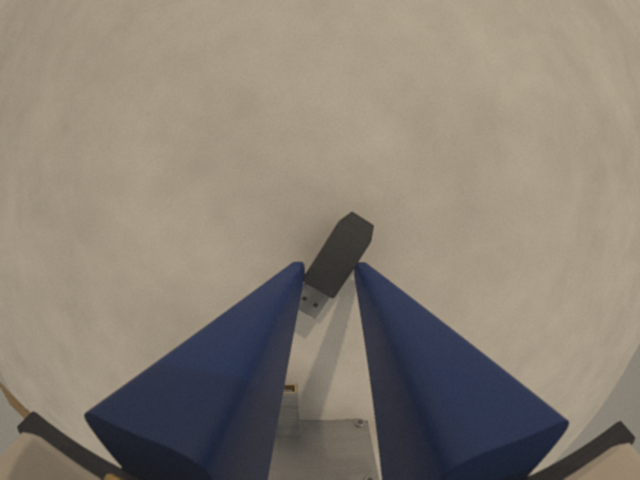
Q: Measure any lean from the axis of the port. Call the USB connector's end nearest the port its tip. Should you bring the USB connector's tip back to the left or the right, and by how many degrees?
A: The right, 32°
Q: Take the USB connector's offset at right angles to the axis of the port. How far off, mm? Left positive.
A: -12 mm
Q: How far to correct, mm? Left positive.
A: 12 mm
